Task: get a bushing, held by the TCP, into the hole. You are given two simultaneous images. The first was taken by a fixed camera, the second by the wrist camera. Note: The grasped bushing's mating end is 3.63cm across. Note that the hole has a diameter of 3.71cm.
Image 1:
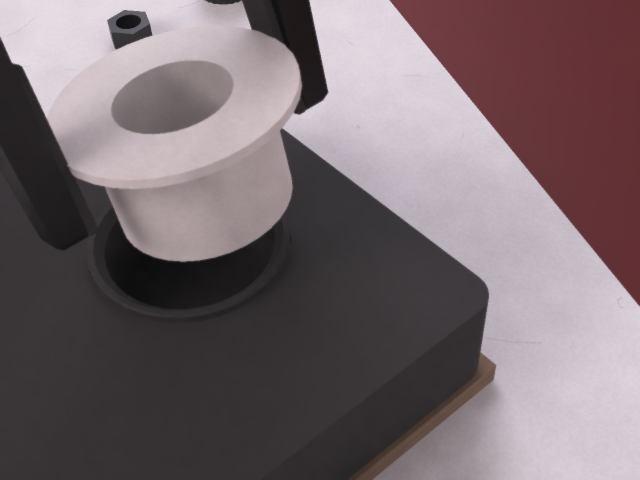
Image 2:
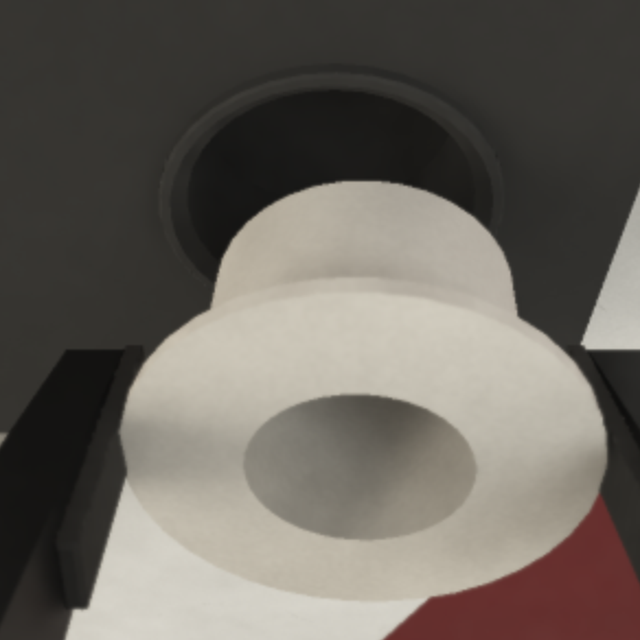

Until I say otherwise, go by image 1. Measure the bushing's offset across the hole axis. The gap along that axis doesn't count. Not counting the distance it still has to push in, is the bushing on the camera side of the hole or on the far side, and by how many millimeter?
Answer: On the camera side, 1.3 mm.
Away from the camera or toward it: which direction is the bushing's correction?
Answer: Away from the camera.
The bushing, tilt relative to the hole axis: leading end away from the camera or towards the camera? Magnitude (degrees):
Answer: towards, 5°
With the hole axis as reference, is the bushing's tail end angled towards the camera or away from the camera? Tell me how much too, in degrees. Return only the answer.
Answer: away, 5°
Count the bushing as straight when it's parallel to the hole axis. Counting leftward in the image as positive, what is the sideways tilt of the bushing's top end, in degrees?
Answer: 7°
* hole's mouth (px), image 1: (188, 236)
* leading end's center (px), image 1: (206, 199)
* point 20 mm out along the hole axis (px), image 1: (175, 168)
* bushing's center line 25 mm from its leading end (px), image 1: (173, 100)
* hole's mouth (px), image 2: (331, 217)
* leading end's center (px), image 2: (363, 303)
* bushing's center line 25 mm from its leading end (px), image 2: (359, 464)
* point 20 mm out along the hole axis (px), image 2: (333, 340)
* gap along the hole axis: 11.3 mm
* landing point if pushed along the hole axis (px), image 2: (360, 237)
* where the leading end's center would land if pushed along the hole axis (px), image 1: (212, 236)
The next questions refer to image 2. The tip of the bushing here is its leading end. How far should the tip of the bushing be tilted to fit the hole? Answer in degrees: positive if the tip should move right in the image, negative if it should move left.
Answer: -3°
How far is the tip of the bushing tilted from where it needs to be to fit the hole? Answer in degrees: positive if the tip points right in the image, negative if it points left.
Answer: +3°
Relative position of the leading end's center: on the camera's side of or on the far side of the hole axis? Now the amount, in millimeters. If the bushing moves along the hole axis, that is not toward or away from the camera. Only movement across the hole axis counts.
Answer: far side, 3.8 mm
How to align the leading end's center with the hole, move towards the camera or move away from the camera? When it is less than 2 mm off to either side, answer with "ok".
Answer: towards
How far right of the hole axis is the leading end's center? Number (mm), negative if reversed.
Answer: 3.6
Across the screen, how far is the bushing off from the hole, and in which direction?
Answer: 3.6 mm to the right
